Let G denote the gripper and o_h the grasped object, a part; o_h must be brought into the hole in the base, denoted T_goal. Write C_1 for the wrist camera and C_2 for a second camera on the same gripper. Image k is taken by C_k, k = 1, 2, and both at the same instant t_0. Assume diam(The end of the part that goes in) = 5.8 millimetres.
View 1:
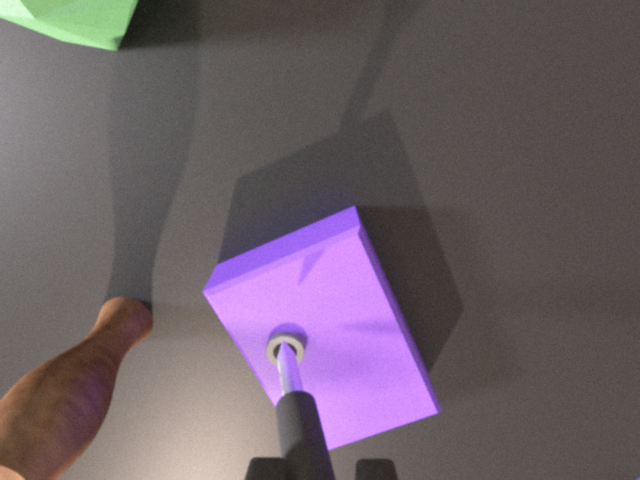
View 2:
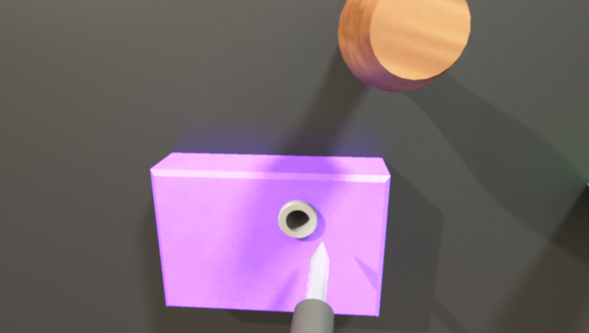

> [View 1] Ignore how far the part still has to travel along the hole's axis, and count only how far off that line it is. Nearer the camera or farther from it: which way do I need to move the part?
Farther from it.

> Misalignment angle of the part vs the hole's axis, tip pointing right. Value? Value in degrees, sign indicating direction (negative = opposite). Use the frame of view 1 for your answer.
-10

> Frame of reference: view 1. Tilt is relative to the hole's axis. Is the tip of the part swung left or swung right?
It's swung left.

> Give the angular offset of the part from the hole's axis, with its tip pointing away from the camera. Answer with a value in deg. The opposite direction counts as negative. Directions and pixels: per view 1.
2

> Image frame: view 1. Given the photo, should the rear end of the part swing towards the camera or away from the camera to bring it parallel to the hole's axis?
away
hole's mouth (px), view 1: [285, 352]
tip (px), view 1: [283, 341]
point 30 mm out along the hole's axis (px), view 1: [277, 417]
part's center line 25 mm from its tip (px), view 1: [293, 394]
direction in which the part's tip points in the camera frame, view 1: [-0.19, -0.35, 0.92]
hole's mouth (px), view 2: [297, 221]
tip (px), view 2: [322, 243]
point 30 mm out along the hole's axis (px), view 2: [290, 267]
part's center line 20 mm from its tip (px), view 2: [317, 286]
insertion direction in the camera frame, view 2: [0.07, -0.31, 0.95]
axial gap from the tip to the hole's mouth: 7.4 mm
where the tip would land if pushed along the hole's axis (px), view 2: [322, 233]
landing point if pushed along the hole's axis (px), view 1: [285, 329]

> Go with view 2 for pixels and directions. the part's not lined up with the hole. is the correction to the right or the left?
to the left
